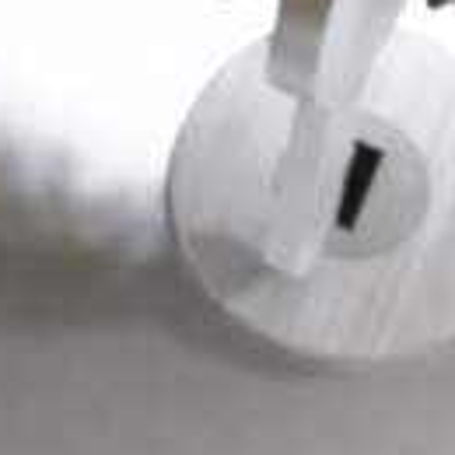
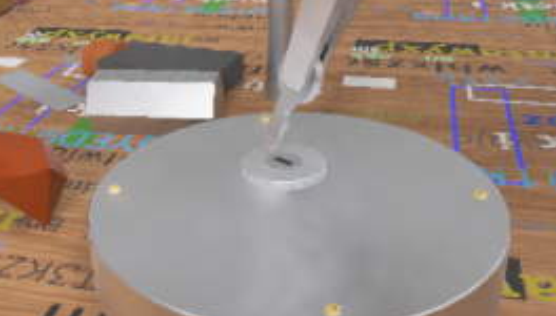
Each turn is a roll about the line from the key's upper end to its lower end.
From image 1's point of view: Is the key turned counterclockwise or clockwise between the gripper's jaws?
Clockwise

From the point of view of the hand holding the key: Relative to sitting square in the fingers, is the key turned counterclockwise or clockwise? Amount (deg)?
29 deg clockwise

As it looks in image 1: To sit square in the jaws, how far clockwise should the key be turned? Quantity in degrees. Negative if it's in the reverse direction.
-29
